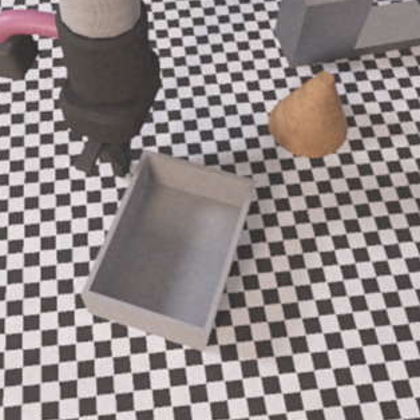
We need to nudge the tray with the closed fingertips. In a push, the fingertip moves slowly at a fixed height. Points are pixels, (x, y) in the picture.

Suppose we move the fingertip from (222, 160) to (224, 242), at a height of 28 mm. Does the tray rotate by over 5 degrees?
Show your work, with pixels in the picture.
In the picture, it goes mostly down.
The center of mass is at (173, 249). Projected to the push's height, it's at (173, 241).
The push's line passes right of the center of mass.
Pushing down, right of the center of mass, turns it clockwise.
Answer: Yes
